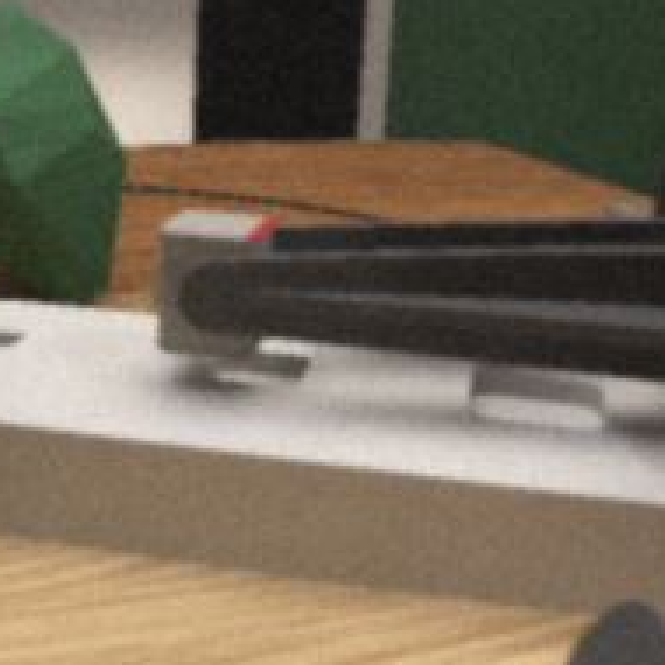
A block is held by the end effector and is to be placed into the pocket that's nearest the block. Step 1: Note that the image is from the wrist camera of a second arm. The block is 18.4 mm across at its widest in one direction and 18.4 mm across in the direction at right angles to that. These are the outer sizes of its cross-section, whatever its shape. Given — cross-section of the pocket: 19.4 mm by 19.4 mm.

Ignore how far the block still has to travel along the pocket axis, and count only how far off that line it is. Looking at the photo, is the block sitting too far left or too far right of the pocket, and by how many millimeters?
Too far left, 9 mm

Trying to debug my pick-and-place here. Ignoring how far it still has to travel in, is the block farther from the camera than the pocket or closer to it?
Closer

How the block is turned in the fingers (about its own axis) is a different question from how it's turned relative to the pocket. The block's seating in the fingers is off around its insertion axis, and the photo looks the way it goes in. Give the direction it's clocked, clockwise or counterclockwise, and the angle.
clockwise, 15°

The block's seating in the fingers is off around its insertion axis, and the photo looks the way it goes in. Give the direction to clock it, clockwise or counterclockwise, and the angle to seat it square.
counterclockwise, 15°

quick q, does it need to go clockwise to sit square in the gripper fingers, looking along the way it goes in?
no
